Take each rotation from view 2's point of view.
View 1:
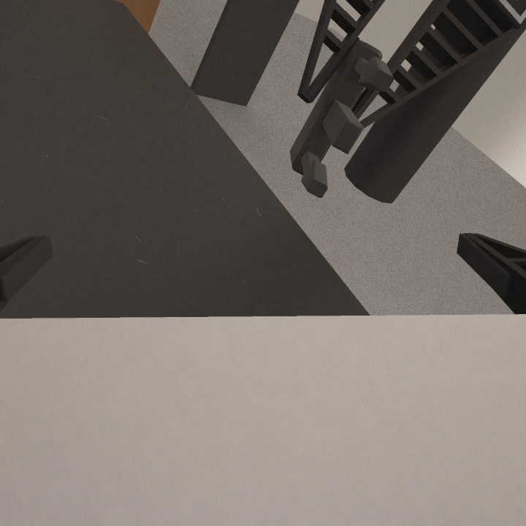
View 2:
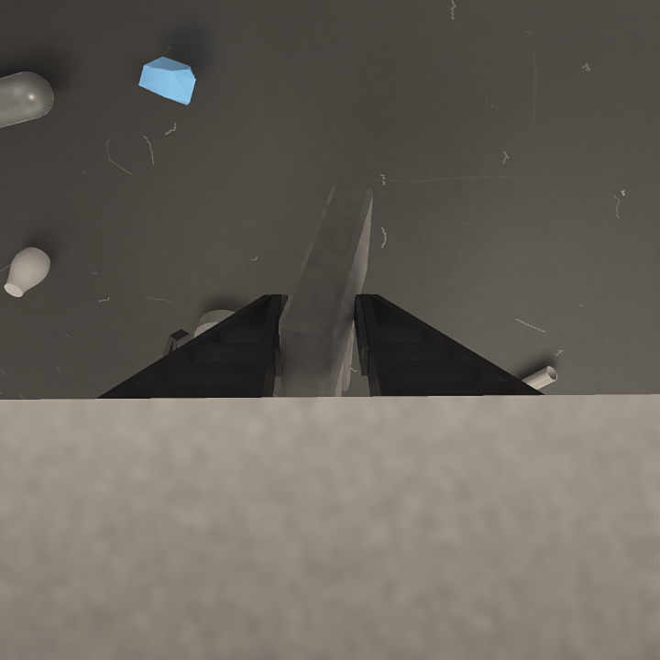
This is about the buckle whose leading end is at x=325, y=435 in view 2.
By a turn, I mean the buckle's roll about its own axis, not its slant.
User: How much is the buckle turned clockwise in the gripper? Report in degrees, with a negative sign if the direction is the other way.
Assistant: 11.9
